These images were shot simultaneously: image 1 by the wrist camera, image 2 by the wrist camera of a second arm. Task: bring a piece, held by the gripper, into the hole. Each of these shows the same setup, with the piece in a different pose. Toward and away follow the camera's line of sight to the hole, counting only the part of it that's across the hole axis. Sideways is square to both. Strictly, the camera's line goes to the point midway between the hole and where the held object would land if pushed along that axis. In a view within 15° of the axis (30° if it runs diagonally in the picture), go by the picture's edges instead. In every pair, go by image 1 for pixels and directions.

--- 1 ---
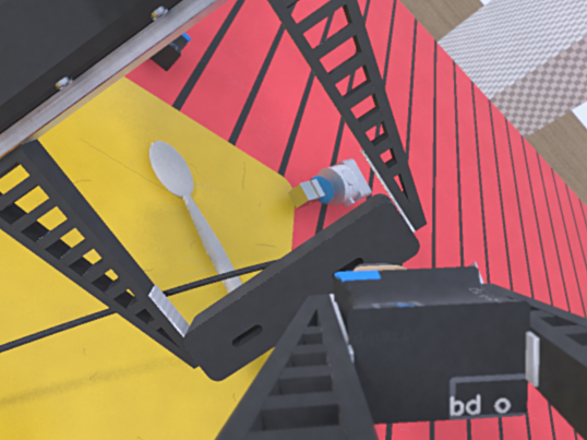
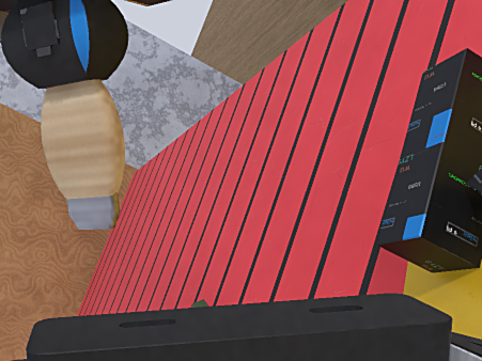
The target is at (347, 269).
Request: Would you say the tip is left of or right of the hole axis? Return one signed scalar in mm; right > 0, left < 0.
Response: 8

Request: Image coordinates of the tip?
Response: (372, 266)

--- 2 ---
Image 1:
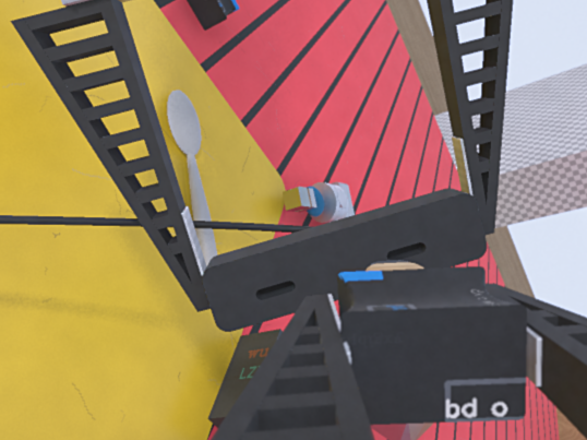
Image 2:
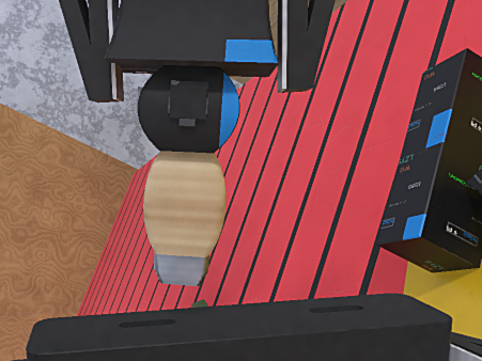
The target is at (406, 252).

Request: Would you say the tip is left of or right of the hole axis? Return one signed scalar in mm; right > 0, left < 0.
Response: -7

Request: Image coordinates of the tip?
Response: (389, 263)

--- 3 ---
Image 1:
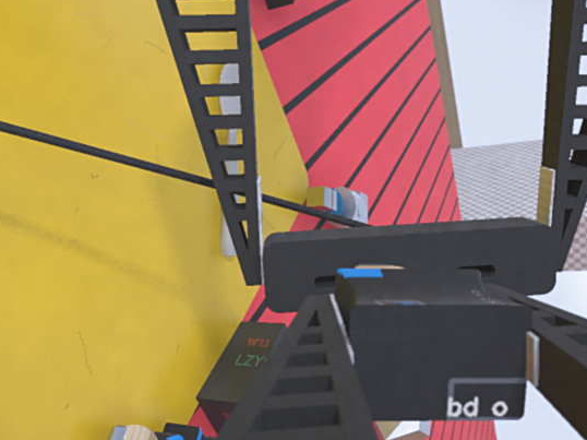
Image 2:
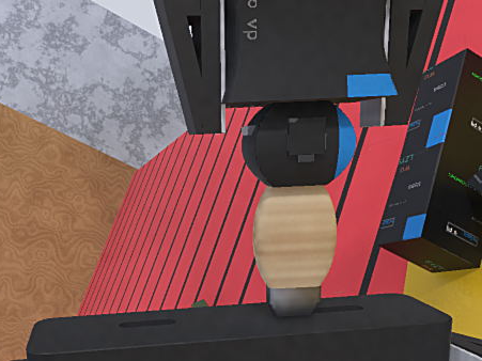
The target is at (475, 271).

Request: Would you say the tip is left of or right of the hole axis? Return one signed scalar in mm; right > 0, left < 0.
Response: -30

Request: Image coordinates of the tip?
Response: (372, 266)

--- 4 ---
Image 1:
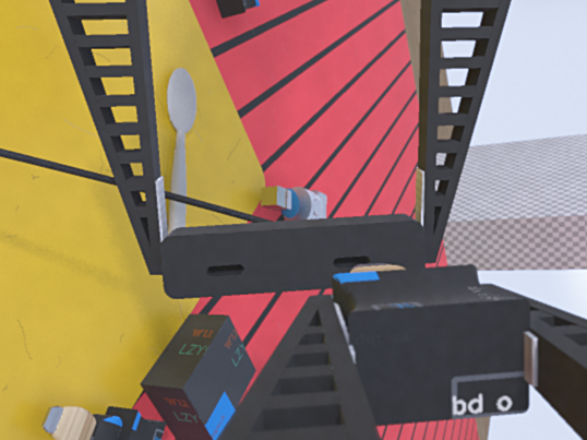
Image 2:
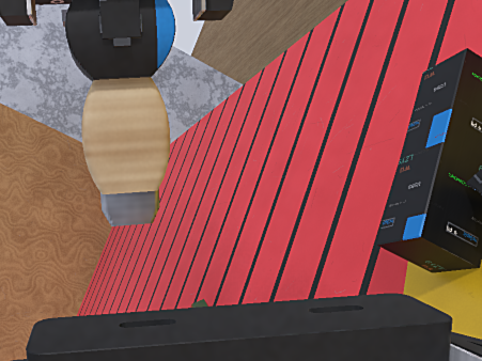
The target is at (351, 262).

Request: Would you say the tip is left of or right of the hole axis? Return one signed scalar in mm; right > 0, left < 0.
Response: 4

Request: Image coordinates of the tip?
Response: (369, 267)

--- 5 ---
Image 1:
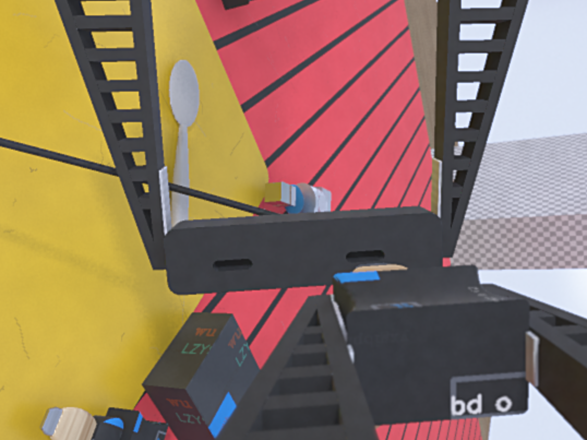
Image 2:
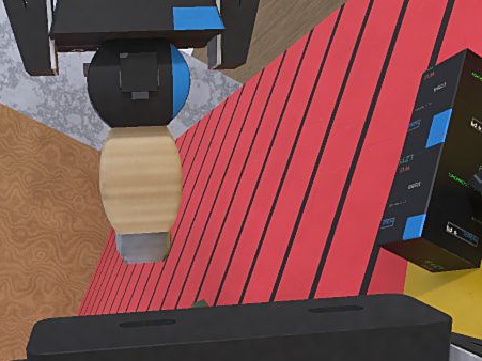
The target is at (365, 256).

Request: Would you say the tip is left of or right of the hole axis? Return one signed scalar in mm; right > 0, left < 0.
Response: 0

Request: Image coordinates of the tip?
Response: (372, 266)
